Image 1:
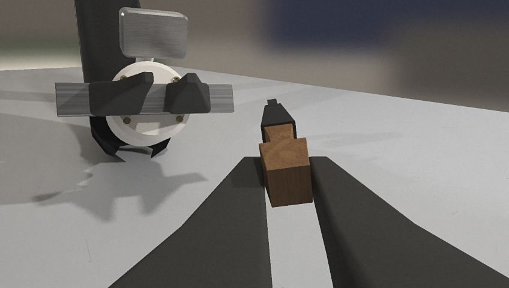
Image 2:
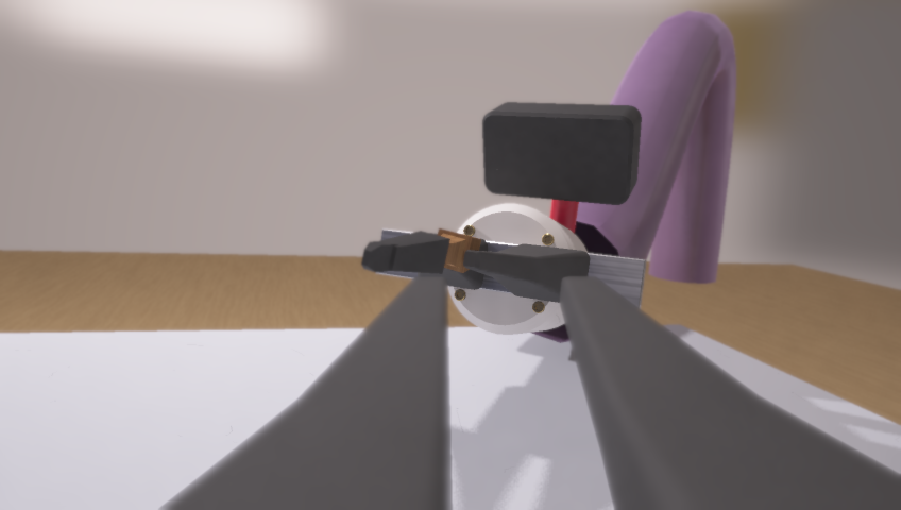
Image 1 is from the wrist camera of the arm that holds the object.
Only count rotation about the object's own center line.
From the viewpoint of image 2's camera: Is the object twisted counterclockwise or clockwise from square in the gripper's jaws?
Clockwise
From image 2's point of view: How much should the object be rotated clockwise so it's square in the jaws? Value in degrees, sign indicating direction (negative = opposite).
-8
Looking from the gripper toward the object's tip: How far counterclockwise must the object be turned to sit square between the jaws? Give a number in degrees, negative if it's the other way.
-8
